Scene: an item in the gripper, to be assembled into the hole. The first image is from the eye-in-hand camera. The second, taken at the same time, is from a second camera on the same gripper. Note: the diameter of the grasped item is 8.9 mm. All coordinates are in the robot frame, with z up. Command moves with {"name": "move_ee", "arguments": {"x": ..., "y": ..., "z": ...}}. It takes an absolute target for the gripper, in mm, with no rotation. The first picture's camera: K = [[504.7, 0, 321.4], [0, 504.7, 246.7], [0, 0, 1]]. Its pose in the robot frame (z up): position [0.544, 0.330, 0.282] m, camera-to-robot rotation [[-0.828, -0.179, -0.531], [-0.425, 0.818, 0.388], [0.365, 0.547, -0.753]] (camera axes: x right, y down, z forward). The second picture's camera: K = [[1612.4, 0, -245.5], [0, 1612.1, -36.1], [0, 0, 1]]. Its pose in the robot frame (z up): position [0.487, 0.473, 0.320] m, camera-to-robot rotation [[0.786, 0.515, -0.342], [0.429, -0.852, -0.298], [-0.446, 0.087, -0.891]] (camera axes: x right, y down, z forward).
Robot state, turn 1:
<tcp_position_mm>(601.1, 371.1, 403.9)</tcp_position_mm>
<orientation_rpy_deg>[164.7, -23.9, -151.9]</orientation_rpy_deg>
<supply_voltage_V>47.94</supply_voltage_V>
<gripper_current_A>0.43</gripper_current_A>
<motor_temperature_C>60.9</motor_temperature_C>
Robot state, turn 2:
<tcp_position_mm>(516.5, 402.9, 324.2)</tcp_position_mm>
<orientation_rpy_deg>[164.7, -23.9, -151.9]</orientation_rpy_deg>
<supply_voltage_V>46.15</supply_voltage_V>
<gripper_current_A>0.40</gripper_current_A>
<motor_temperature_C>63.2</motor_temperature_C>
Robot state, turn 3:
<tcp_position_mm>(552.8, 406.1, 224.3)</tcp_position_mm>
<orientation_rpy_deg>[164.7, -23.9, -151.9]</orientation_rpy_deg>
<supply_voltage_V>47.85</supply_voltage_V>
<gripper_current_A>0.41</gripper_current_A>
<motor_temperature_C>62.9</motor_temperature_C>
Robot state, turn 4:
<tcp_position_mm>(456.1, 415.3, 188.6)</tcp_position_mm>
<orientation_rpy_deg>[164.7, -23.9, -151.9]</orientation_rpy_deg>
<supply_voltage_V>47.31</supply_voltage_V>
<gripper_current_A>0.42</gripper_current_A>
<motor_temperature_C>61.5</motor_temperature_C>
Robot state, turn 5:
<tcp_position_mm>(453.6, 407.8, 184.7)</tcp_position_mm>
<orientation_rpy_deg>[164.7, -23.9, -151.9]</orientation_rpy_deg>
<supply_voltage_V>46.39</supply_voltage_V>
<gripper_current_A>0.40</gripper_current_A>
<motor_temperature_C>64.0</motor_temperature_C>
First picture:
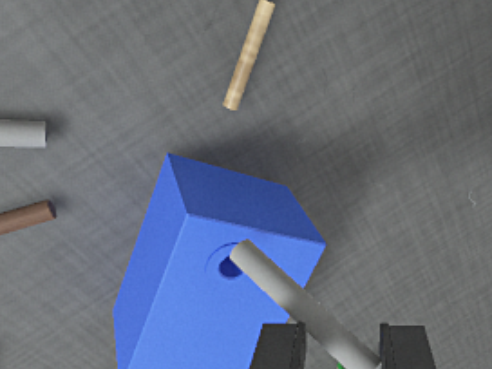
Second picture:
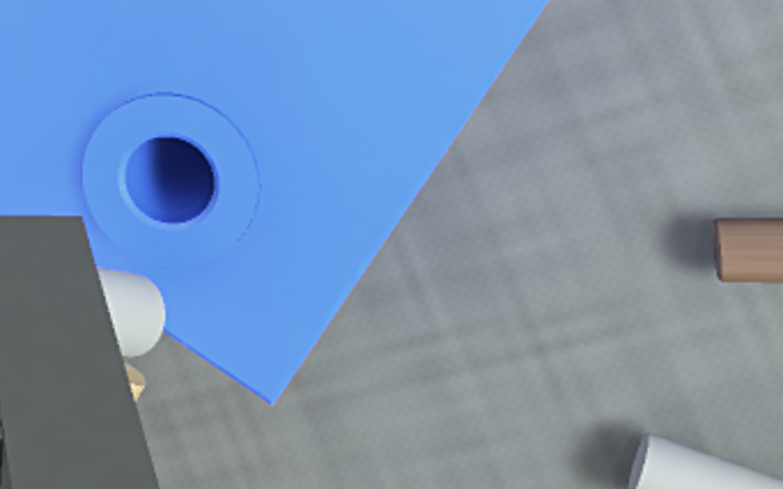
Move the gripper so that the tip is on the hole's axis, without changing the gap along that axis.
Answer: {"name": "move_ee", "arguments": {"x": 448.9, "y": 420.2, "z": 184.7}}
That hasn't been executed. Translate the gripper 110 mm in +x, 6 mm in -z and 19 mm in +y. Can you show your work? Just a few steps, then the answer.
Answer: Now at (453.6, 407.8, 184.7)
Move by (110.0, 19.0, -6.0)
x: 453.6 + 110.0 = 563.6
y: 407.8 + 19.0 = 426.8
z: 184.7 - 6.0 = 178.7
Answer: {"name": "move_ee", "arguments": {"x": 563.6, "y": 426.8, "z": 178.7}}
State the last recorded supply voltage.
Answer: 46.39 V
